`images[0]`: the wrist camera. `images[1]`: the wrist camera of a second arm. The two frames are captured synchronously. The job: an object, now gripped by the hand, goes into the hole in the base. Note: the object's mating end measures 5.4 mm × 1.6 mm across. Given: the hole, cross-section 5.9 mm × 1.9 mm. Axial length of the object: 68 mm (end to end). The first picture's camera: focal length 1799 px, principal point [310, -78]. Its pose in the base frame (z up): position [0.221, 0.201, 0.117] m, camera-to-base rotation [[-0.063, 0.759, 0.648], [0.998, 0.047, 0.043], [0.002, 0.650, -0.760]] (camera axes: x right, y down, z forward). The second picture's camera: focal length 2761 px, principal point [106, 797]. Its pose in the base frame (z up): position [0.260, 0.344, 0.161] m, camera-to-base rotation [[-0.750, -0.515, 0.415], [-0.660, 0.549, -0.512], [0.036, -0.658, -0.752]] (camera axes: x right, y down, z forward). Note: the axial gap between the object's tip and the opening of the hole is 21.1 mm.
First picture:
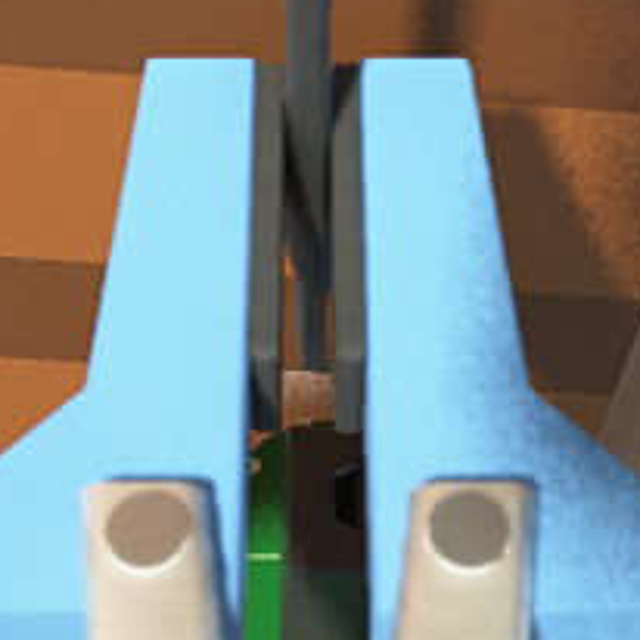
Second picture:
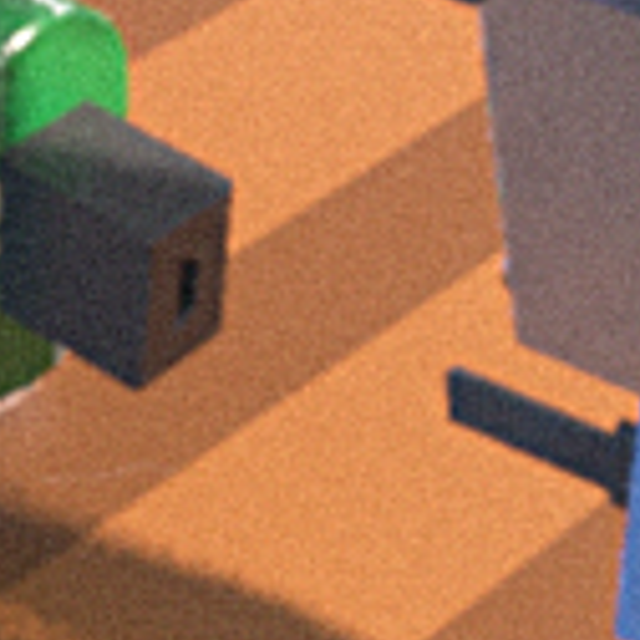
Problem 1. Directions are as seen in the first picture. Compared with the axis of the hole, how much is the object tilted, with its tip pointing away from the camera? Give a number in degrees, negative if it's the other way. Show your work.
If it were straight, the object would be seen about 36° from end-on
It's seen about 32° from end-on
Its back end leans 36 - 32 = 4° towards the camera, so its tip points away from the camera
So: 4

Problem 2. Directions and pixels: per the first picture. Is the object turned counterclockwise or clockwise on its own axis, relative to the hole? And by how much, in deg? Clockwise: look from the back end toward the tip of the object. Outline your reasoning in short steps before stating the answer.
Across its tip, its midline runs from [298, 351] to [318, 347]
Matched to the hole, that would run from [298, 349] to [318, 349]
So it's rolled about 12° counterclockwise
So: 12° counterclockwise

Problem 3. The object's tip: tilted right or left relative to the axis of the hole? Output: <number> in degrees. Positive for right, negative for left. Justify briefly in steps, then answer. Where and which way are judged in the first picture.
Tip at [308, 349]
30 mm back along its center line: [308, 107]
If it were straight, that would be at [335, 87]
The difference has a component of 24.4 px left
At about 14.6 px/mm, that's 24.4 / 14.6 = 1.7 mm
Its back end leans asin(1.7 / 30) = 3° that way, so its tip points right
So: 3
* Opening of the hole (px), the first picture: [345, 496]
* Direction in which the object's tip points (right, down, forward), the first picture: [0.00, 0.72, 0.70]
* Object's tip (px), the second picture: [451, 388]
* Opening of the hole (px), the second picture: [188, 290]
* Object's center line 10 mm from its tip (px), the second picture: [570, 441]
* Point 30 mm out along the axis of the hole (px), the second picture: [513, 476]
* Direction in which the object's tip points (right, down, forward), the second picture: [-0.79, -0.44, 0.43]
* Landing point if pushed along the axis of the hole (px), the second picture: [227, 262]
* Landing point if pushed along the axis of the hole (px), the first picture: [293, 494]
